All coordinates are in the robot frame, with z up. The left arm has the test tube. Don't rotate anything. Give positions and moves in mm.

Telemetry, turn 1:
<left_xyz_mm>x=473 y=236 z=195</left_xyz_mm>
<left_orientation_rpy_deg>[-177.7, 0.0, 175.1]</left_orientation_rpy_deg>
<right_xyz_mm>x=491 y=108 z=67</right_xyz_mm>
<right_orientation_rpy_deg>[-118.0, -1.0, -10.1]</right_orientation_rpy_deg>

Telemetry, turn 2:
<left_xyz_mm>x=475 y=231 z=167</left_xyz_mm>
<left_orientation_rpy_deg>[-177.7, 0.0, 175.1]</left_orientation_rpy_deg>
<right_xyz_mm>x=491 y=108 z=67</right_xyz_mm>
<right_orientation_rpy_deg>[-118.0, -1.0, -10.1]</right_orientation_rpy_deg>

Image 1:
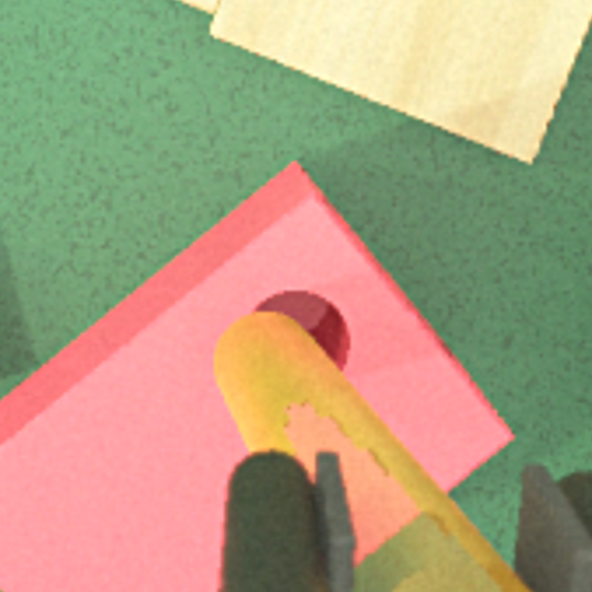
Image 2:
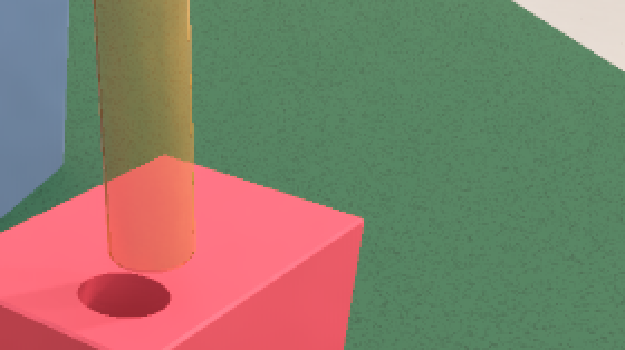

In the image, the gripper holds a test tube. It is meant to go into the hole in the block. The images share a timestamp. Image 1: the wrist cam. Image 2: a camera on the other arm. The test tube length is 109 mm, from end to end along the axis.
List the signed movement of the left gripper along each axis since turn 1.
x=2 y=-5 z=-28

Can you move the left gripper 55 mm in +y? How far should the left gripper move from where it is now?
x=0 y=55 z=0

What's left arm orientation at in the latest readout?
[-177.7, 0.0, 175.1]
